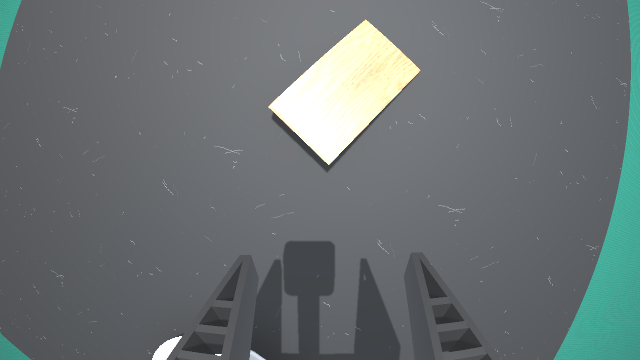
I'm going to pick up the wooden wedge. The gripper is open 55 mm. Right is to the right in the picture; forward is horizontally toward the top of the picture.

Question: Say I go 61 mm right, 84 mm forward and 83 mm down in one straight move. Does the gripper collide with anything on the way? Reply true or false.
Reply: false
